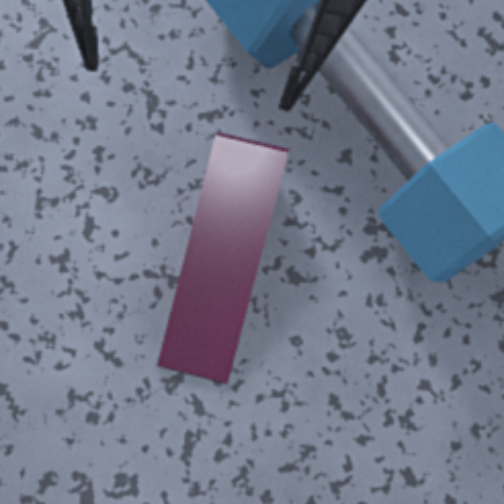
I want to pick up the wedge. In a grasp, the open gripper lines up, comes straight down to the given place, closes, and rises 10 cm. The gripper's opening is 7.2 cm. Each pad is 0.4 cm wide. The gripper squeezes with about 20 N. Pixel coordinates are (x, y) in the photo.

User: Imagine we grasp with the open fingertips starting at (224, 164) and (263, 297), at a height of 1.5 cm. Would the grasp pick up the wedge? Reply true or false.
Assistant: false
